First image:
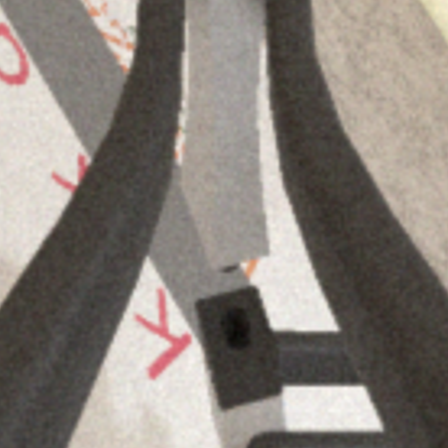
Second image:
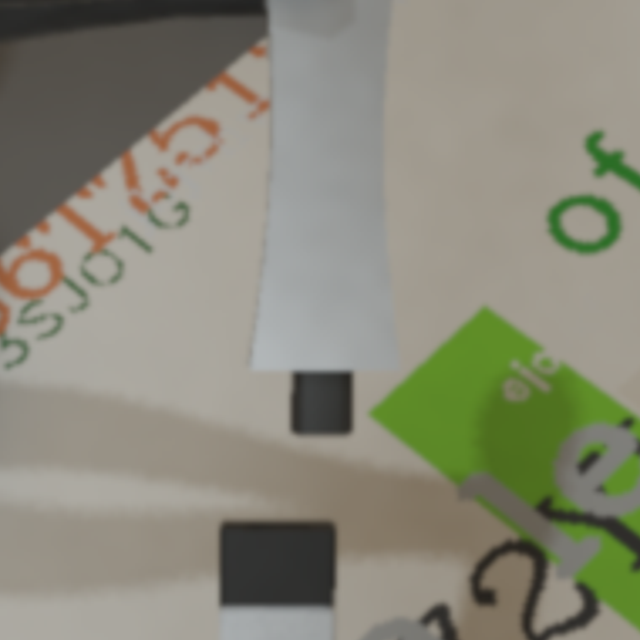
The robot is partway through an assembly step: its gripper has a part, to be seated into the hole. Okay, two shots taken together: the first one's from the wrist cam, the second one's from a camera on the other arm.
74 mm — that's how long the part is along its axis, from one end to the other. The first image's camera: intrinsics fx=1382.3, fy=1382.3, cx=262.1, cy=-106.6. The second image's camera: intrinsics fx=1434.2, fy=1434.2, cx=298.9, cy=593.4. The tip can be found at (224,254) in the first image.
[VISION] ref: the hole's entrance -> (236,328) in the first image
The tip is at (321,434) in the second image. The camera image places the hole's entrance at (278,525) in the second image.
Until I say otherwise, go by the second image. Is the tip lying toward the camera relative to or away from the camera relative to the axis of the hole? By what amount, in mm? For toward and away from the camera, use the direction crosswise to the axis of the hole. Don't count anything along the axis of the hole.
0.1 mm toward
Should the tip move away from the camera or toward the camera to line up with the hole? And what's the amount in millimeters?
0.1 mm away
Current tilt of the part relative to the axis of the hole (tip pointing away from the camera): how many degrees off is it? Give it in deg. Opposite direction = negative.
+4
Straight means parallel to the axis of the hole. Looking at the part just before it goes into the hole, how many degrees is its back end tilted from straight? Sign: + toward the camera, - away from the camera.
+4°
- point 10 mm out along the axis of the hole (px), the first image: (230,275)
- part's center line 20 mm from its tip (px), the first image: (222,135)
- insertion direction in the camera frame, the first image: [0.07, 0.81, 0.59]
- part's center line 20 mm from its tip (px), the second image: (324,221)
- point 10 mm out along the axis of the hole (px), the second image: (278,422)
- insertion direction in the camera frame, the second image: [-0.01, 0.99, 0.16]
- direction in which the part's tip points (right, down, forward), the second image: [-0.01, 0.97, 0.24]
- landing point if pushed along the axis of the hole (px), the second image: (320,525)
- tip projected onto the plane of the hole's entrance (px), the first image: (230,301)
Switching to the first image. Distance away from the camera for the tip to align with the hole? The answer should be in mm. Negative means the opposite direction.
-4.1
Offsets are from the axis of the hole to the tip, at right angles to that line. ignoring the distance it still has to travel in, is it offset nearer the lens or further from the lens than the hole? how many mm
further from the lens, 4.1 mm
